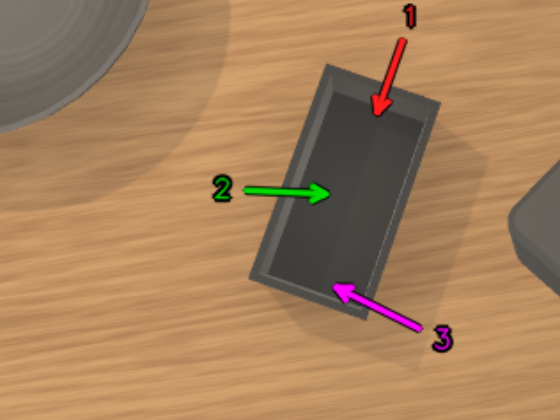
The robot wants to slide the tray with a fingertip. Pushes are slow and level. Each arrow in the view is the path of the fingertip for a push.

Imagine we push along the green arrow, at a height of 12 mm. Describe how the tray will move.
It slides along with almost no turn.
